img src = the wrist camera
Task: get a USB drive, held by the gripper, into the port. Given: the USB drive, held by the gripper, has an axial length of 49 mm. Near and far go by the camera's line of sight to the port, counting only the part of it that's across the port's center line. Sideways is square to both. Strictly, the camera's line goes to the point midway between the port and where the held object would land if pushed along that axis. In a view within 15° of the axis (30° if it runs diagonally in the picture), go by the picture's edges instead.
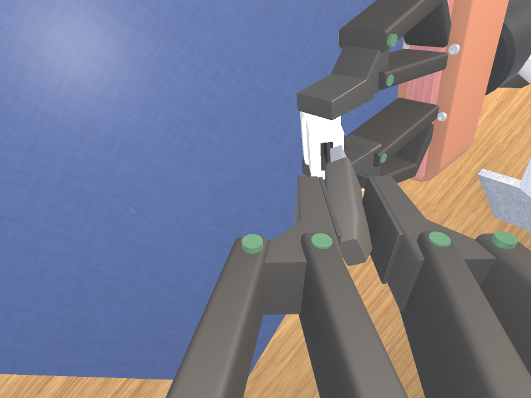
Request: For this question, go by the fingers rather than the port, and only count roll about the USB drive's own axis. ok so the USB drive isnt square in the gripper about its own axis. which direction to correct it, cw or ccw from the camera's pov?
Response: cw
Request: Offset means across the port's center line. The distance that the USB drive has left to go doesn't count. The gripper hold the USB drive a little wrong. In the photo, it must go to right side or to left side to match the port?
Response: Left side
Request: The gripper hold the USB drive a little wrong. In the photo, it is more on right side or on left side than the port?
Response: Right side
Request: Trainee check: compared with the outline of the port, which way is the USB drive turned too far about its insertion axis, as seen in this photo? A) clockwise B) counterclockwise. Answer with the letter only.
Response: B
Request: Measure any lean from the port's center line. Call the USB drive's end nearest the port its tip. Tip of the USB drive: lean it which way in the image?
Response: Left
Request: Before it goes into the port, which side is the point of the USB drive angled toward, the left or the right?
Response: It's angled toward the right.
